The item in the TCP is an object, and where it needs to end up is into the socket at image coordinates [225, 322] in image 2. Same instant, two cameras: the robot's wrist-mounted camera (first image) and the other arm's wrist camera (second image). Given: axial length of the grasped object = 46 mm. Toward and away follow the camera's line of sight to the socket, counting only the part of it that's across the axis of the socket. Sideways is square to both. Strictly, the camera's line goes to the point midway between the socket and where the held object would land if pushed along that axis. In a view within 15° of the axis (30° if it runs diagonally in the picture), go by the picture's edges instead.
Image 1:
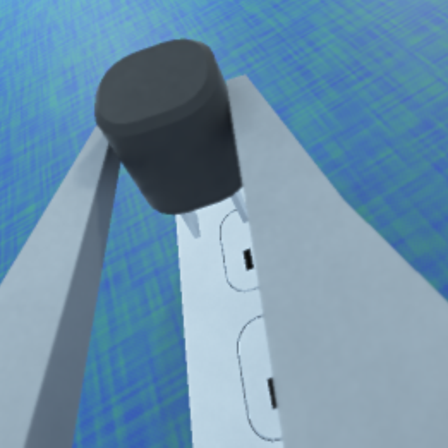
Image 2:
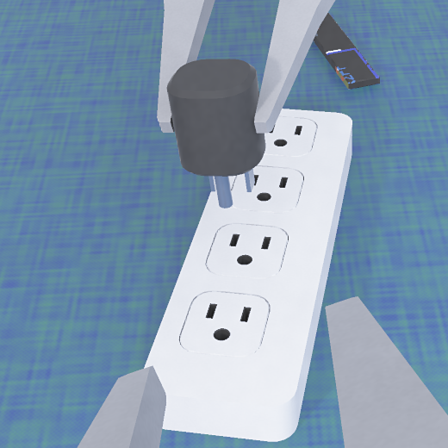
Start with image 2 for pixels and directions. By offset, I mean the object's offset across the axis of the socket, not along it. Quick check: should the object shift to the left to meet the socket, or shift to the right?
It should shift to the left.
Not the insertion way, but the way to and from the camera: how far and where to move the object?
17 mm closer to the camera
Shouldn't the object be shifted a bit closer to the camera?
Yes
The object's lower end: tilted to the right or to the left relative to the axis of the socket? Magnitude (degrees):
Right, 3.5 degrees
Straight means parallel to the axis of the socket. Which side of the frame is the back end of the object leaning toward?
Left
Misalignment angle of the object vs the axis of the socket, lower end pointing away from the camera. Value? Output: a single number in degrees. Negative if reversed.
-4.9
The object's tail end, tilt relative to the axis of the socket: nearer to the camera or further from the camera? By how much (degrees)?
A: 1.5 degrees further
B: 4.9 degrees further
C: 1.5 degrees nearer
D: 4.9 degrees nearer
B
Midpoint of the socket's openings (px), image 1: [263, 239]
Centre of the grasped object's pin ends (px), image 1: [217, 203]
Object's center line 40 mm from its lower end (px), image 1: [161, 97]
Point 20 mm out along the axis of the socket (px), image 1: [241, 202]
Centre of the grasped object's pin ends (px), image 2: [230, 195]
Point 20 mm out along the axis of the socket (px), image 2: [221, 281]
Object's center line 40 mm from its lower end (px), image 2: [213, 91]
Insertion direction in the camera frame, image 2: [0.01, 0.77, 0.64]
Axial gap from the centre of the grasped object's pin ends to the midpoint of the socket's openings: 43 mm
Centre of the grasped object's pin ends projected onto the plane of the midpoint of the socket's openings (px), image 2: [237, 288]
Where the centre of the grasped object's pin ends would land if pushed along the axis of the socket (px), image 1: [273, 290]
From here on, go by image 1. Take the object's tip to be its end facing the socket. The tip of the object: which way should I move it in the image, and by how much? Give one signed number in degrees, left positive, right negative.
-3.4°
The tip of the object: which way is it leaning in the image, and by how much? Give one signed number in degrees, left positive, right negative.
3.4°
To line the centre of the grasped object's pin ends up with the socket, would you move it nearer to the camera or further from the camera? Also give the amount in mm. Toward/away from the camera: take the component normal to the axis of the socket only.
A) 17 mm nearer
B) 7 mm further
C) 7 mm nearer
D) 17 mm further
D
